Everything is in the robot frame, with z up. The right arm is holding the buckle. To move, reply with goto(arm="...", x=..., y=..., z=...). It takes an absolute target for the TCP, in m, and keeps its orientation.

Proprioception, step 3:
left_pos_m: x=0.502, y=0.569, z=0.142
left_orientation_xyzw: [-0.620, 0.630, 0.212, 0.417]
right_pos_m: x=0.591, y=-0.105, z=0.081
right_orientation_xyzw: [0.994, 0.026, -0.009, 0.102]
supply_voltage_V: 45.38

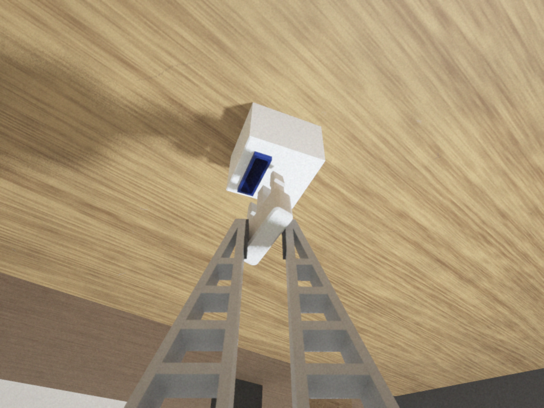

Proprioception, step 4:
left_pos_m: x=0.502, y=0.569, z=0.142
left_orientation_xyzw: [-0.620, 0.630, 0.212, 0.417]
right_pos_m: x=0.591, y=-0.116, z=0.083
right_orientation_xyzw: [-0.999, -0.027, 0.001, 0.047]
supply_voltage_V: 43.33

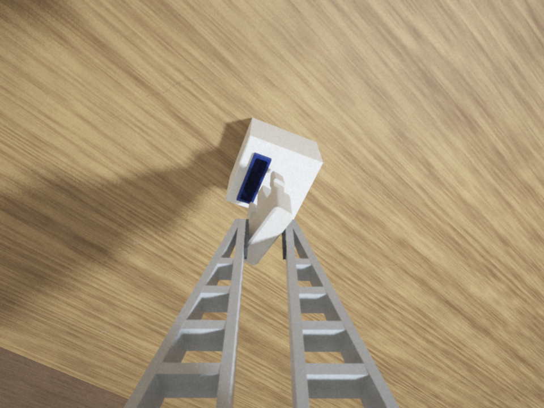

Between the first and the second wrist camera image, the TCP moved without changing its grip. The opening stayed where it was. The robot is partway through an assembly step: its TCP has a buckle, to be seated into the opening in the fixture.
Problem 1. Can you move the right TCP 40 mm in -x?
goto(arm="right", x=0.551, y=-0.116, z=0.083)
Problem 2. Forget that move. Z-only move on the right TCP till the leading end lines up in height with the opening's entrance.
goto(arm="right", x=0.591, y=-0.116, z=0.073)
